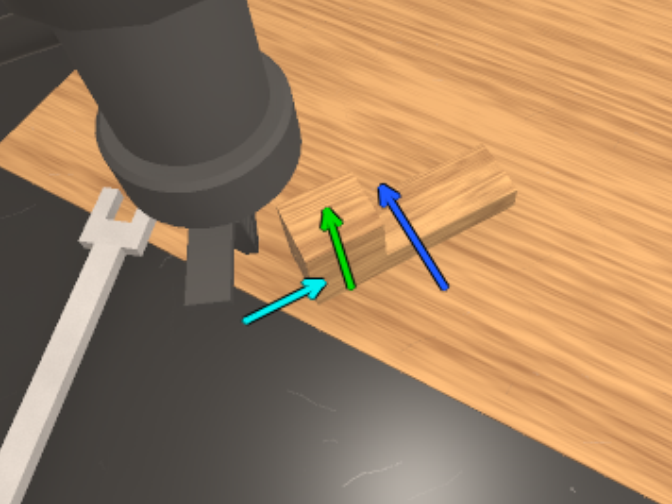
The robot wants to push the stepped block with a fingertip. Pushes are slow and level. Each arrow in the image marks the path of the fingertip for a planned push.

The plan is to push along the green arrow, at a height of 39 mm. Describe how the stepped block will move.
It slides, and turns clockwise by about 25° (seen from above).
